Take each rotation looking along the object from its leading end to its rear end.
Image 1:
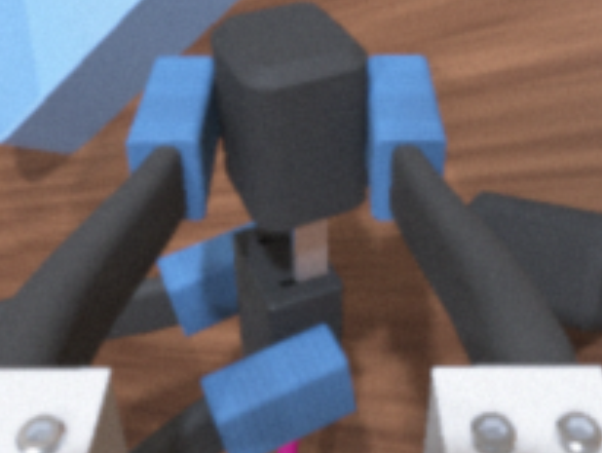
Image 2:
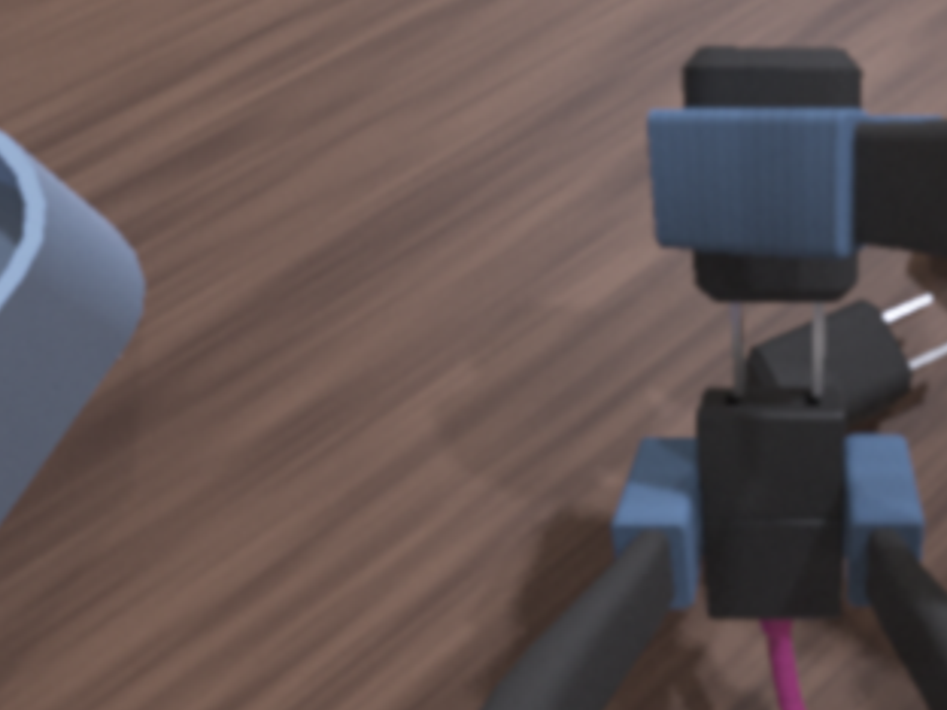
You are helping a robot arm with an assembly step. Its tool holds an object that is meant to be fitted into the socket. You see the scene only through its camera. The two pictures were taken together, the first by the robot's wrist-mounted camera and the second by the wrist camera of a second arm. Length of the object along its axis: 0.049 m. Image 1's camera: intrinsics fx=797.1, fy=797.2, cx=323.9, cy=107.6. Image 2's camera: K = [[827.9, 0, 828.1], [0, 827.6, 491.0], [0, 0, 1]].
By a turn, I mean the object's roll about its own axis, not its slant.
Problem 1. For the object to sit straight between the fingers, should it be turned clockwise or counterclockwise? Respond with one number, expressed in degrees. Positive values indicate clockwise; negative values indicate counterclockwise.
-24
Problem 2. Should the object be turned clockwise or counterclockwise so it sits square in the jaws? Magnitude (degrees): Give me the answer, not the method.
24° counterclockwise
